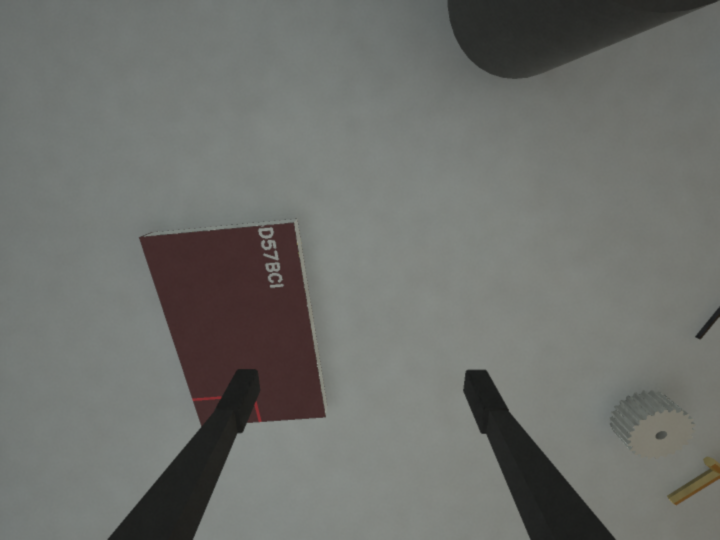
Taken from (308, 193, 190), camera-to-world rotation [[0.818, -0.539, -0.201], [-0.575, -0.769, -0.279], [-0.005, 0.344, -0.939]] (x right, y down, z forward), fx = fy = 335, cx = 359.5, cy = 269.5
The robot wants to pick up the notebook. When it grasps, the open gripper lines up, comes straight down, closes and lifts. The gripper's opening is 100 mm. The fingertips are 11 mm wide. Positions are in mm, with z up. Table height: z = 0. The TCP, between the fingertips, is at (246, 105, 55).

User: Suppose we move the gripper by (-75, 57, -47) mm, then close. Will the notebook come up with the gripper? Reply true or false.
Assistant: false
